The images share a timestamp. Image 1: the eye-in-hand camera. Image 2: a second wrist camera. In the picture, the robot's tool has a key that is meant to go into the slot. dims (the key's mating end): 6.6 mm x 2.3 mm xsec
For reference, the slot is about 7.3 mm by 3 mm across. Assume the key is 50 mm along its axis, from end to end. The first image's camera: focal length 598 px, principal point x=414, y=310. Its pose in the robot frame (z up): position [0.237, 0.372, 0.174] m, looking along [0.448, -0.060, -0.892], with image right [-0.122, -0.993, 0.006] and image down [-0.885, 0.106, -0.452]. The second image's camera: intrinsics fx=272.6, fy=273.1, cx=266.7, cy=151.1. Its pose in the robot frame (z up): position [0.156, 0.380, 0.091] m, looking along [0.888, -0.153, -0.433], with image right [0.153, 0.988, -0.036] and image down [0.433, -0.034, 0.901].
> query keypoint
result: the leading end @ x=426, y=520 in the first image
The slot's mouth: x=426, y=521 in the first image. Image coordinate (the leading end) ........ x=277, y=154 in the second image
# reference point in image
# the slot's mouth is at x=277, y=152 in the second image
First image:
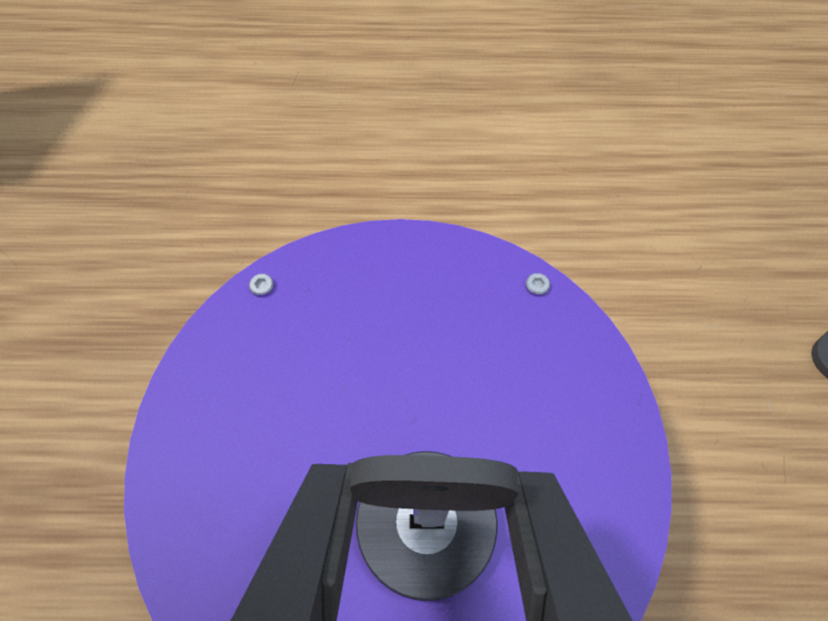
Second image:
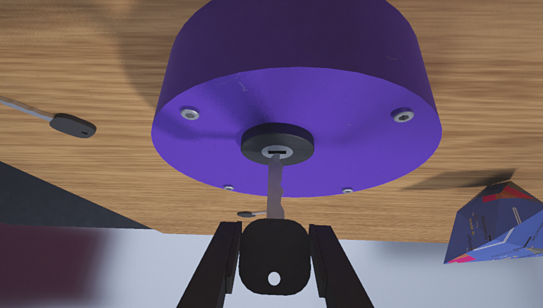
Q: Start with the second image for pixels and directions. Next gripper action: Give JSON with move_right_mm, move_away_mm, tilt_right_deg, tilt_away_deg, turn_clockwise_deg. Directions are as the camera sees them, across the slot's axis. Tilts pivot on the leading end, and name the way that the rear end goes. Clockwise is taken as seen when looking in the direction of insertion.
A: {"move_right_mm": 0.0, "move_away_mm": 0.0, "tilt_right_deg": 0, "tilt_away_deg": 0, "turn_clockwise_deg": -2}
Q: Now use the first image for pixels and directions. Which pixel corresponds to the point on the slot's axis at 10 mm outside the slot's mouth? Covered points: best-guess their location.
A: x=428, y=514
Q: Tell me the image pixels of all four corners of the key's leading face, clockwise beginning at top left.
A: x=422, y=514, x=431, y=515, x=431, y=527, x=421, y=526
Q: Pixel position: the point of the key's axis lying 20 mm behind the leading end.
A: x=429, y=505
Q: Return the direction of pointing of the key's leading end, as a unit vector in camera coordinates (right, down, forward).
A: [-0.01, 0.45, 0.89]
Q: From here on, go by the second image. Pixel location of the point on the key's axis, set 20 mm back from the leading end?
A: x=275, y=203
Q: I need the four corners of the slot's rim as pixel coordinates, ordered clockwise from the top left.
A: x=267, y=150, x=286, y=150, x=286, y=154, x=268, y=153
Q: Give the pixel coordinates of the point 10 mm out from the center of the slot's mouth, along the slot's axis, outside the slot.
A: x=276, y=175
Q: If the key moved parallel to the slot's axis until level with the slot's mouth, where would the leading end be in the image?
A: x=277, y=152
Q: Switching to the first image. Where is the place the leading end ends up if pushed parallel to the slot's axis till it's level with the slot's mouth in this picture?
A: x=426, y=521
